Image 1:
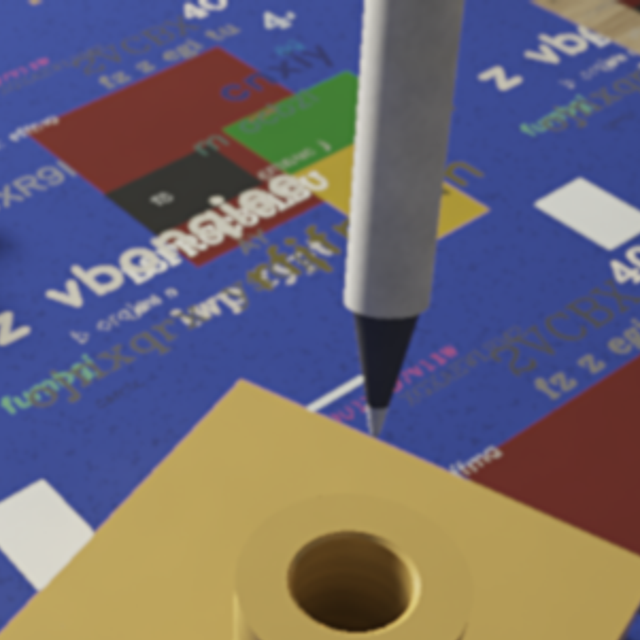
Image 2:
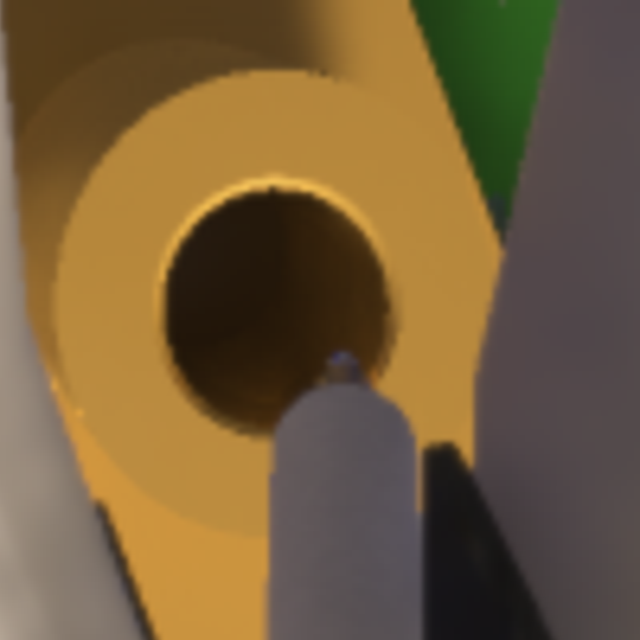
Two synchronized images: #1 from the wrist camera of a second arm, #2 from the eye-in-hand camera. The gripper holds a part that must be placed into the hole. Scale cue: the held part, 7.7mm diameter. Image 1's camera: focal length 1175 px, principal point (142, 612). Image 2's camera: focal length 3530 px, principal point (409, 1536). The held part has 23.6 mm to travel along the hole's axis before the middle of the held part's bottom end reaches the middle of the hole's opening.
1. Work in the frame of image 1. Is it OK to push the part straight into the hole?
Not yet. Tilt the part's tail end 3.1° right and 16.5° towards the camera, pivoting on its leading end. Then guide it straight in.

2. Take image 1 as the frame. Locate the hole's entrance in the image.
(353, 581)

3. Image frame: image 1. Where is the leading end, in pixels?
(374, 435)

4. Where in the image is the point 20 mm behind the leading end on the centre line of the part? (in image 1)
(393, 236)

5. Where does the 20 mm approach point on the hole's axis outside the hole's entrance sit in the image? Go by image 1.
(371, 460)

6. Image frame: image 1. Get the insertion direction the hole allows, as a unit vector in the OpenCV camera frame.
[0.05, 0.59, 0.80]

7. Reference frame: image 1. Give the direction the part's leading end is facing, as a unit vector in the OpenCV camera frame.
[0.04, 0.80, 0.60]

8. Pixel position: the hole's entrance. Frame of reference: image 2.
(277, 310)

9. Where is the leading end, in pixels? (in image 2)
(343, 357)

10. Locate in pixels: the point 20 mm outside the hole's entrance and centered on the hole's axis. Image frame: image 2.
(330, 349)

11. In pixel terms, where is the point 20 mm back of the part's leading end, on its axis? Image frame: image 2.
(344, 503)

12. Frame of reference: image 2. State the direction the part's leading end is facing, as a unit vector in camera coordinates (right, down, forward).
[-0.02, -0.63, 0.78]

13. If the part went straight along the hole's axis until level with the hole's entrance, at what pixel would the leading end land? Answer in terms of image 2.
(279, 310)

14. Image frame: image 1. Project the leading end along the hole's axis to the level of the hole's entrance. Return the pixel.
(352, 581)

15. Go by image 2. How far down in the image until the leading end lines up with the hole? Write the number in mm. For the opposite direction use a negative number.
0.0

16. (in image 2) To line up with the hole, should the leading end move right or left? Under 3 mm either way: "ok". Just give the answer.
ok
